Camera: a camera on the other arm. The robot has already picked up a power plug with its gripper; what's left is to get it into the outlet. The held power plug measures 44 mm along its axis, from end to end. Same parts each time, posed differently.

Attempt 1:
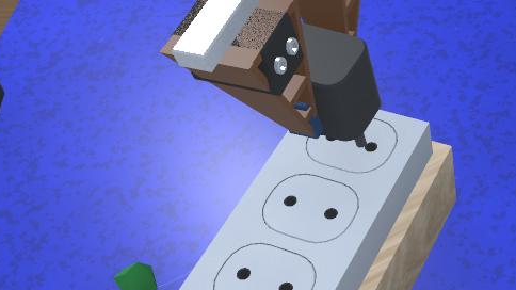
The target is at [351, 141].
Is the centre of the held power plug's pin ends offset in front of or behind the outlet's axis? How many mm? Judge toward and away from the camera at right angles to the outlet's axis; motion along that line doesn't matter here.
in front, 7 mm

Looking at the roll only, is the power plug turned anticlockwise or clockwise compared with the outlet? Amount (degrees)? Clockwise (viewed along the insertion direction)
clockwise, 3 deg

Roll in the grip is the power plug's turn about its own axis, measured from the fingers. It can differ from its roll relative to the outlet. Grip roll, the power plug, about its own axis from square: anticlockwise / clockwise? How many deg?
clockwise, 6 deg

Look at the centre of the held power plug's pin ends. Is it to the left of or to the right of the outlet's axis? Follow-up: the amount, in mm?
left, 4 mm
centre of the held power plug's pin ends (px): [341, 138]

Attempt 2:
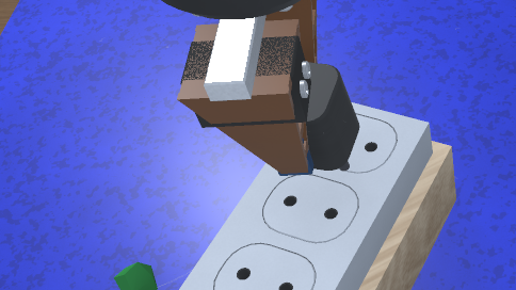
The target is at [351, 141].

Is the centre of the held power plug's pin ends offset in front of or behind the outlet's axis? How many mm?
in front, 17 mm

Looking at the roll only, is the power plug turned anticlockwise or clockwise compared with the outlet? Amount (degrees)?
anticlockwise, 8 deg

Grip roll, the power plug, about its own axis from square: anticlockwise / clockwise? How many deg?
clockwise, 17 deg

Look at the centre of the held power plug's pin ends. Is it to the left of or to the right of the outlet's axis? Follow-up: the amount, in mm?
left, 14 mm
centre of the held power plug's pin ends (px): [323, 164]
